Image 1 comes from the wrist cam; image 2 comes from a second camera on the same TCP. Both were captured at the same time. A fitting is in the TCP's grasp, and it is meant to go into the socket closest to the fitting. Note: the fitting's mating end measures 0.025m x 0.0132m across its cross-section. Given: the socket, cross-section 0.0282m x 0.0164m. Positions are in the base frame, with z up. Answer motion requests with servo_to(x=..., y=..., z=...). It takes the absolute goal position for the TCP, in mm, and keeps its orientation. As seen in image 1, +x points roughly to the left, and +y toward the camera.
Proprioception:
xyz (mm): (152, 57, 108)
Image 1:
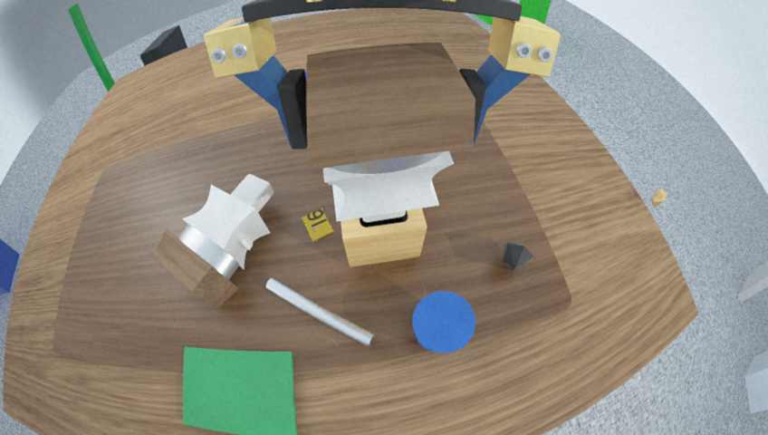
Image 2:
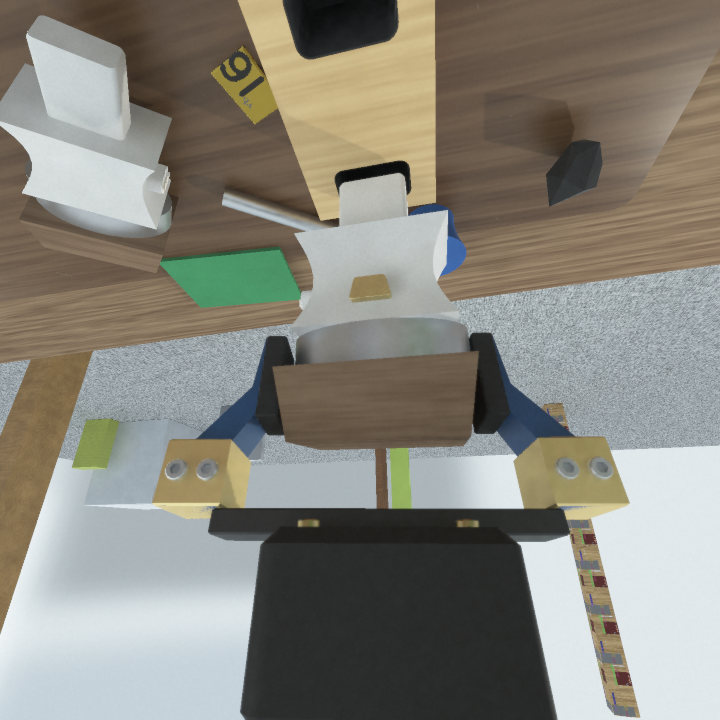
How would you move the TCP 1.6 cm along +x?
servo_to(x=168, y=57, z=108)
